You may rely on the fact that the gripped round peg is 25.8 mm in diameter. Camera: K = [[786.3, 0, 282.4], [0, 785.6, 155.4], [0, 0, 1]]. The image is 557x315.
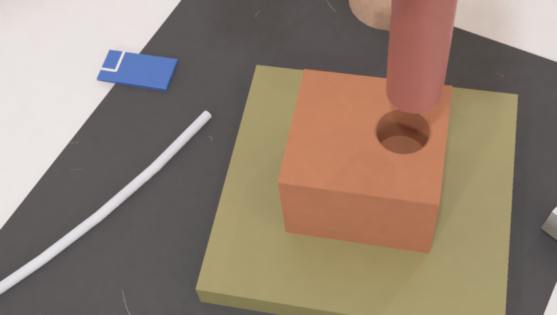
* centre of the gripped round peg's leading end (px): (414, 90)
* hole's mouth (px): (403, 129)
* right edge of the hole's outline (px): (430, 132)
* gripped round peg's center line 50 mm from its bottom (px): (422, 17)
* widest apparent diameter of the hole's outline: 54 px
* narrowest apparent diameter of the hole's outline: 44 px
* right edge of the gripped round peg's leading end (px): (442, 93)
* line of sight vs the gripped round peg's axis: 36.5 degrees
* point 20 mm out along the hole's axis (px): (405, 106)
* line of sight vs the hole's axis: 33.6 degrees
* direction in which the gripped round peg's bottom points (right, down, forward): [0.07, 0.52, 0.85]
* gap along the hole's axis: 33.3 mm
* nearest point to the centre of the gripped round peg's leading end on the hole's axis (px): (407, 90)
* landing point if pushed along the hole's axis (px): (409, 130)
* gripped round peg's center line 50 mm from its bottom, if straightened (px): (422, 17)
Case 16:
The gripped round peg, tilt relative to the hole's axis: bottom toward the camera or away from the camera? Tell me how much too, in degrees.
0.0 degrees
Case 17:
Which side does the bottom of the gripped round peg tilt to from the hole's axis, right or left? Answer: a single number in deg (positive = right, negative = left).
0.0
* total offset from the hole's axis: 3.2 mm
